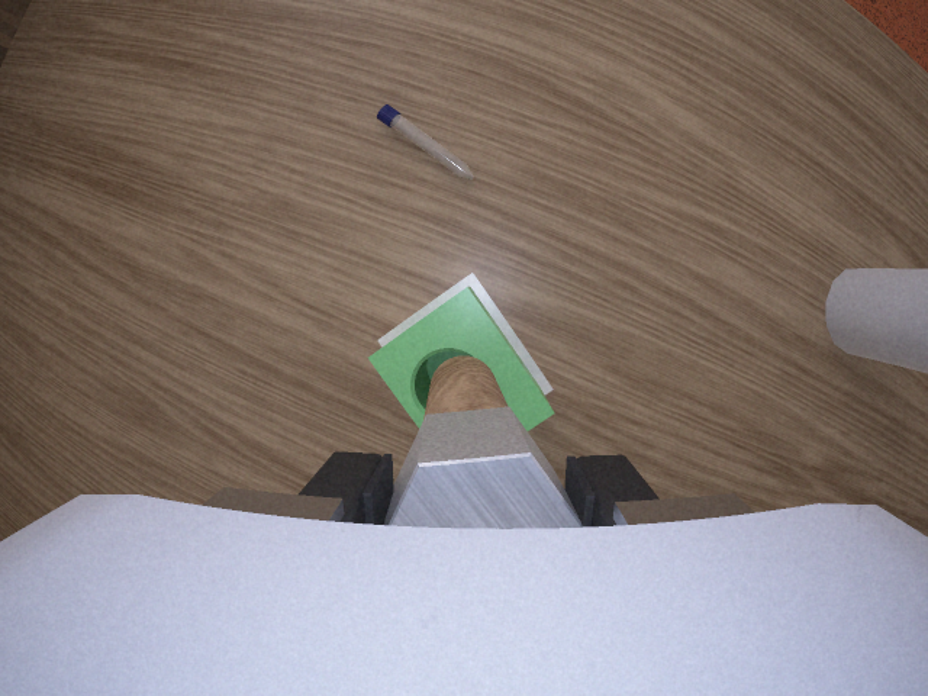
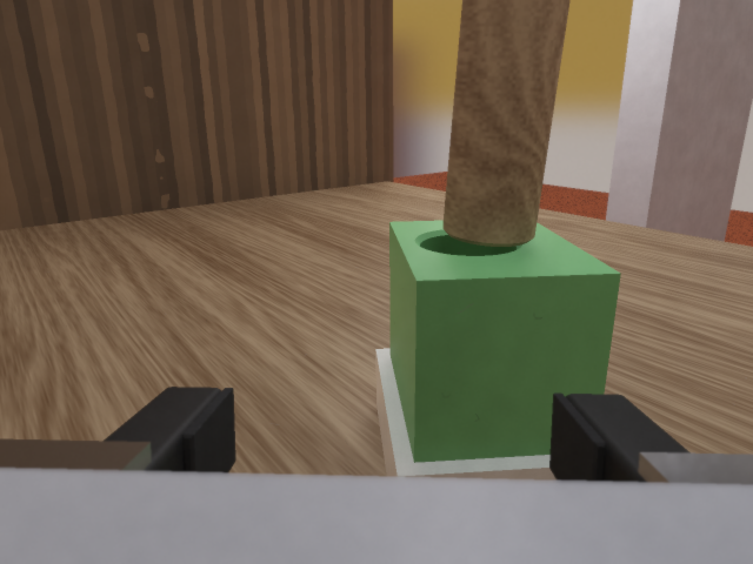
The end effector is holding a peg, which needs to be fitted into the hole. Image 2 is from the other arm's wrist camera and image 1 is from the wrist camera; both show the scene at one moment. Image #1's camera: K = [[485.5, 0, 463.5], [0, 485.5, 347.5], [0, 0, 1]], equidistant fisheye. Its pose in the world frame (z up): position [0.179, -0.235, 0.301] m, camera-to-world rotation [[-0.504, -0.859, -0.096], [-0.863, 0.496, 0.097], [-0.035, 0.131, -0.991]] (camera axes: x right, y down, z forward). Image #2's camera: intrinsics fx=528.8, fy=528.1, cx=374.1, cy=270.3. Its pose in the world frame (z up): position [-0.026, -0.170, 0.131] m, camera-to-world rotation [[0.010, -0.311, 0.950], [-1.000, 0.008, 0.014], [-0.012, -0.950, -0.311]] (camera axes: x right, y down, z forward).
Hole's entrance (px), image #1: (448, 386)
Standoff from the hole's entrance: 3.0 mm
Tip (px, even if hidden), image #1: (463, 387)
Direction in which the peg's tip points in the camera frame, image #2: [-0.04, 0.94, 0.34]
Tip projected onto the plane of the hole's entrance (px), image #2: (487, 243)
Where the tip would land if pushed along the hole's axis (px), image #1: (463, 386)

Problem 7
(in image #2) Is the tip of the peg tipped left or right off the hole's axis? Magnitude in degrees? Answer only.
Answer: Left, 3 deg

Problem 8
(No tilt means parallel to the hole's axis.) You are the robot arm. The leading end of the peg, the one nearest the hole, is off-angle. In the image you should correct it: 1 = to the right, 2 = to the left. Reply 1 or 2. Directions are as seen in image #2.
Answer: 1

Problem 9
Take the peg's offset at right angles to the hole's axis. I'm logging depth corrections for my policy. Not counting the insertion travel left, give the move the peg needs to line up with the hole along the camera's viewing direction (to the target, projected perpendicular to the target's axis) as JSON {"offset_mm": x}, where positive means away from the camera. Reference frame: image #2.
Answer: {"offset_mm": 2.1}

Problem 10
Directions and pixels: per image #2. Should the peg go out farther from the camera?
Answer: Yes

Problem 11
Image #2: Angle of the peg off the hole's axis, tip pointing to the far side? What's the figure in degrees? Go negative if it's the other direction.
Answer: +1
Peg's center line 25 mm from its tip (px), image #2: (496, 157)
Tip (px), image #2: (487, 234)

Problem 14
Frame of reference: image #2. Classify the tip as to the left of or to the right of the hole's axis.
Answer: Right
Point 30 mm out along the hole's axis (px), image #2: (471, 149)
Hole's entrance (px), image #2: (467, 241)
